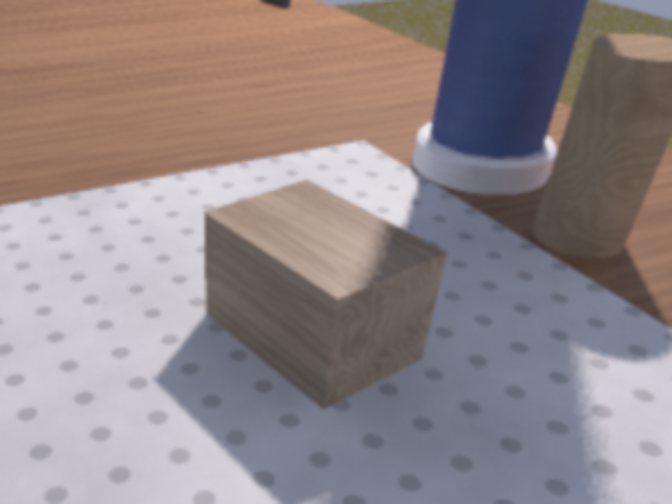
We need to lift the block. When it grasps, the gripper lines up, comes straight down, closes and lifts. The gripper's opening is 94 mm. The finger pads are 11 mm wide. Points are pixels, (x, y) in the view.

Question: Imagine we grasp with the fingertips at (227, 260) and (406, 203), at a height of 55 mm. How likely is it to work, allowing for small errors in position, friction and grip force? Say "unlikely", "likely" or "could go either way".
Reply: could go either way
